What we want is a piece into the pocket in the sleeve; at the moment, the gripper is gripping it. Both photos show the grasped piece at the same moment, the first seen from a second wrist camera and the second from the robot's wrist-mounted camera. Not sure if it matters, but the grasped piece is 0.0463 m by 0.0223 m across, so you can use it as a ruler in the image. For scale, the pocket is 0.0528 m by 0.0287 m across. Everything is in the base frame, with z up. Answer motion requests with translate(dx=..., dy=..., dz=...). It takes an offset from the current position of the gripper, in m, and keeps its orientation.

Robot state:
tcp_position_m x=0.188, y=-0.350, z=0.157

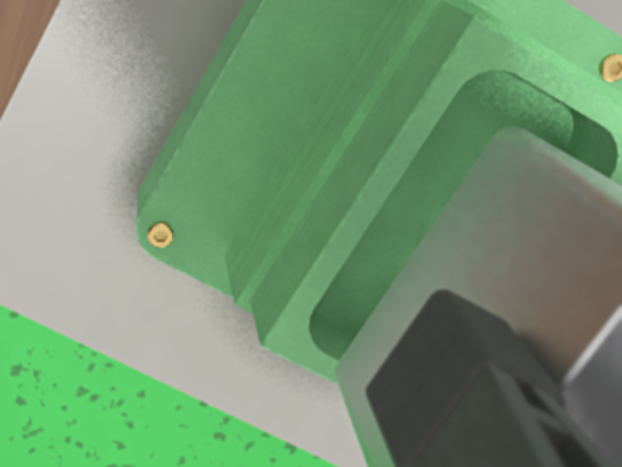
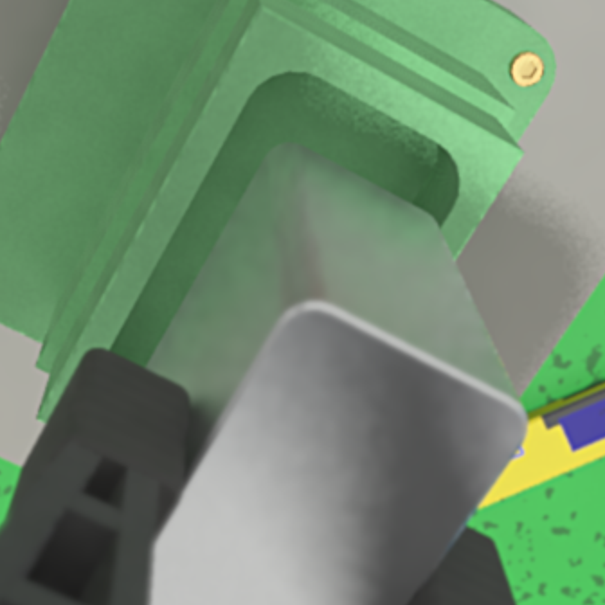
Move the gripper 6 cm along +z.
translate(dx=0.000, dy=0.000, dz=0.060)
